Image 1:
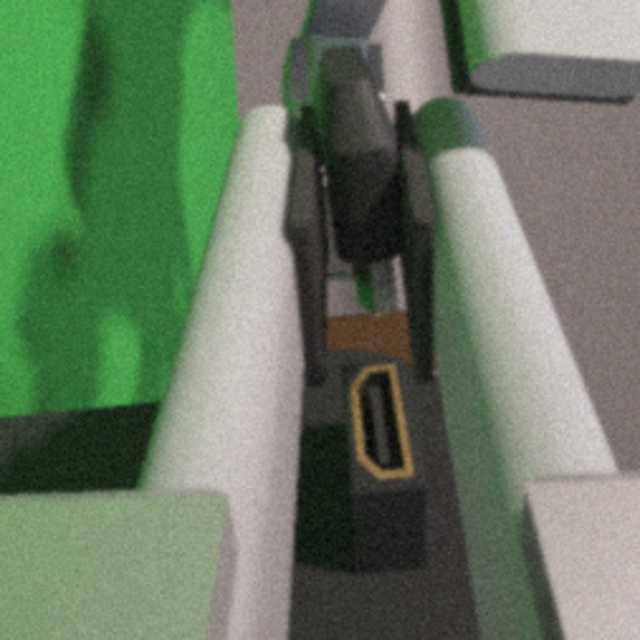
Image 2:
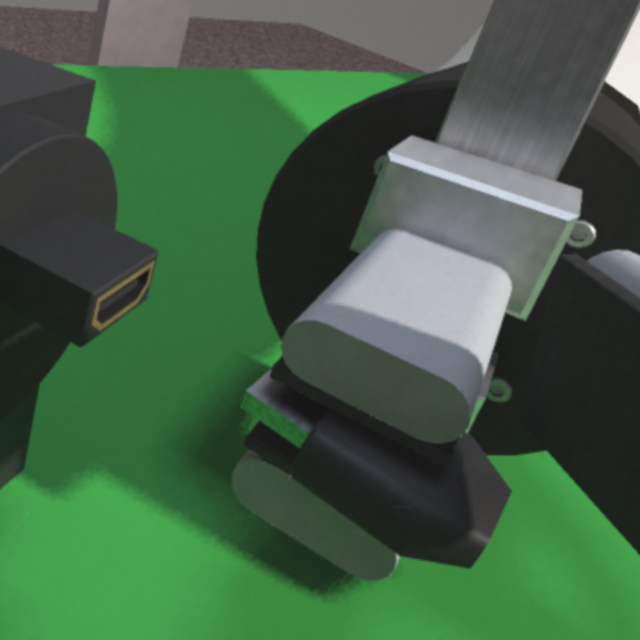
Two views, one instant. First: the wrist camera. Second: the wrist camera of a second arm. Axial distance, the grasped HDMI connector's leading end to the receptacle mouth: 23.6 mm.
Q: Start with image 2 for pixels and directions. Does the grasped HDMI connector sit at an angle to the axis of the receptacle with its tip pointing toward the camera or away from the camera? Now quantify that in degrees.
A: away, 2°
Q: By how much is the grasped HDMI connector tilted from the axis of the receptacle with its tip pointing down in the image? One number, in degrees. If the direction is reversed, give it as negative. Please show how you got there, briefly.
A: Tip at [265, 379]
20 mm back along its center line: [413, 477]
If it were straight, that would be at [421, 461]
The difference has a component of 17.3 px down in the image
At about 8.46 px/mm, that's 17.3 / 8.46 = 2.0 mm
Its back end leans asin(2.0 / 20) = 6° that way, so its tip points up in the image
=> -6
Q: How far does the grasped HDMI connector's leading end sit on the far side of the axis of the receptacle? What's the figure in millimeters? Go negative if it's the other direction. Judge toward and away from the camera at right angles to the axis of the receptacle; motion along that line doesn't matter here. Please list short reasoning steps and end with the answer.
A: Image 2: tip at [265, 379], receptacle at [123, 297]
Image 1: tip at [371, 276], receptacle at [379, 417]
Let g be the gap along the axis, d the offset away from image 2's camera, and s the offset downward in image 2
s ≈ 0.9 mm
In image 2 it looks 21.5 mm out along the axis: 0.93 g + 0.36 d = 21.5
In image 1 it looks 15.3 mm out along the axis: 0.59 g - 0.7 d + 0.4 s = 15.3
Solving: g = 23.7 mm, d = -1.4 mm
=> -1.4
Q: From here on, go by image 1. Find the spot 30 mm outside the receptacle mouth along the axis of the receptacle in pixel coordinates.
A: [371, 245]
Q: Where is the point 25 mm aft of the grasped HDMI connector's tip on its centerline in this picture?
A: [348, 94]
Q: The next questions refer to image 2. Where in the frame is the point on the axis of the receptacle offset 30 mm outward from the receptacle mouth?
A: [316, 398]
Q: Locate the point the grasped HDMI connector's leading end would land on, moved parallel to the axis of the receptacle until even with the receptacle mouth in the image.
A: [117, 301]
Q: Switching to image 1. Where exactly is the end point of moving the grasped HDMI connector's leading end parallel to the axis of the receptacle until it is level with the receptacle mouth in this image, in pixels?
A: [378, 406]
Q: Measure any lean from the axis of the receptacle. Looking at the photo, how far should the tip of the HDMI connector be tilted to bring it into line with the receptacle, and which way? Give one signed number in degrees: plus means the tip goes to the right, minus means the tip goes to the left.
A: -4°
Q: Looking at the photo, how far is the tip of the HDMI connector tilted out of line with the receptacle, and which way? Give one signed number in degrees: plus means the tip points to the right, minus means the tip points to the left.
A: 4°
